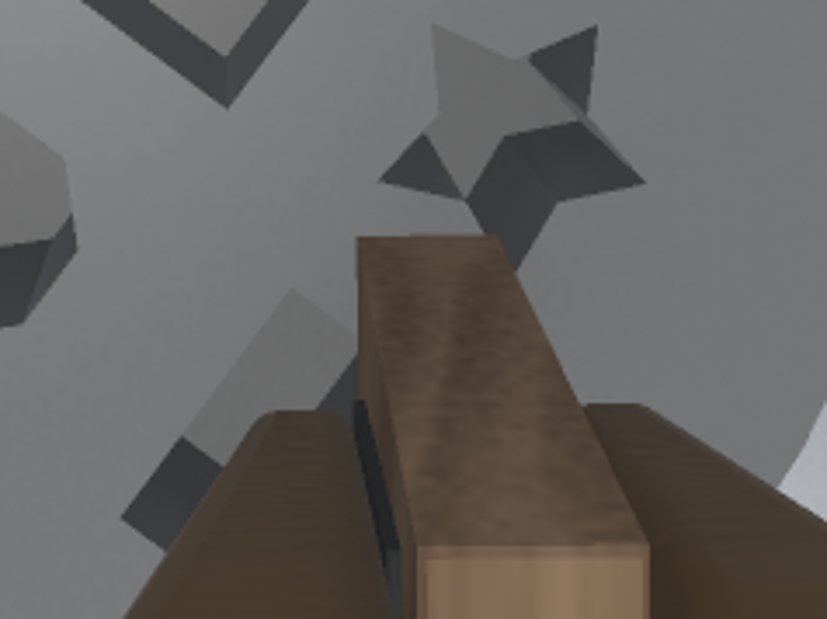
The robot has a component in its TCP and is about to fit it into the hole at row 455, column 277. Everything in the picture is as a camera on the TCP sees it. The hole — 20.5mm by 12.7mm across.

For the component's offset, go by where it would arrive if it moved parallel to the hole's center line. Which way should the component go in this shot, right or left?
It should go left.
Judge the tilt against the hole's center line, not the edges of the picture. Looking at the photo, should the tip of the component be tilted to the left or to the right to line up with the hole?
To the left.
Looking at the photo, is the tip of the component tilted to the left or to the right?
To the right.
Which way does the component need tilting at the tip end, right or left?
Left
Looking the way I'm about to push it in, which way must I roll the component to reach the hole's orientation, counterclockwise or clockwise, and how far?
Clockwise, 38°.
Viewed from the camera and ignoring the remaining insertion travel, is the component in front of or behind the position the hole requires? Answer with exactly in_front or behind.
in_front
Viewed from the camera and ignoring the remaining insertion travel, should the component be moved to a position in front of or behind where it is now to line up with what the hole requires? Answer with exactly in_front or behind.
behind
